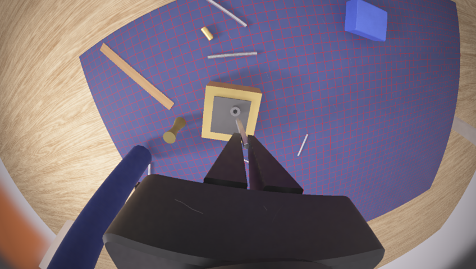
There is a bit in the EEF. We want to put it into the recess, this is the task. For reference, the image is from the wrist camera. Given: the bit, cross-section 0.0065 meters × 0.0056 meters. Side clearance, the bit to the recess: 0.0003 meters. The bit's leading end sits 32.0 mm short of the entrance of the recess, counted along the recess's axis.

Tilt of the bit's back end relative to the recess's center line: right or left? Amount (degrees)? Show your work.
Tip at x=237, y=119
50 mm back along its center line: x=242, y=134
If it were straight, that would be at x=237, y=137
The difference has a component of 5.0 px right
At about 0.94 px/mm, that's 5.0 / 0.94 = 5.3 mm
Its back end leans asin(5.3 / 50) = 6° that way, so its tip points left
Answer: 6° right
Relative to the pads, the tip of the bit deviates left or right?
Left
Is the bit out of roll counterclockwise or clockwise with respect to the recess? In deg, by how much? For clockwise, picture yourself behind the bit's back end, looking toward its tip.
Unclear from this view: somewhere between 32° clockwise and 24° counterclockwise. A closer look or another angle would help.
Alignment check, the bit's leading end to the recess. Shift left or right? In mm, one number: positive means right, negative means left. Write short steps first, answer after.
Tip at x=237, y=119, recess at x=235, y=111
Gap along the axis ≈ 32.0 mm
Pushed straight in, it lands at x=237, y=111
Its miss has a component of 2.6 px right
Scale that way ≈ 0.68 px/mm
Offset = 2.6 / 0.68 = 3.8 mm
Answer: -3.8
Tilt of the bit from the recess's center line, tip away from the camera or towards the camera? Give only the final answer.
Away
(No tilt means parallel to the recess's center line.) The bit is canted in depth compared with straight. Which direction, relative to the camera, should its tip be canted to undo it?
Toward the camera
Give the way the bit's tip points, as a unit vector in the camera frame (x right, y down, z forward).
[-0.10, -0.38, 0.92]
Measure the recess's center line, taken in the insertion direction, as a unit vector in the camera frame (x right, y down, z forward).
[0.00, -0.45, 0.89]
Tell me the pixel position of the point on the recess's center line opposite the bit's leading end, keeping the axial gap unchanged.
x=234, y=119
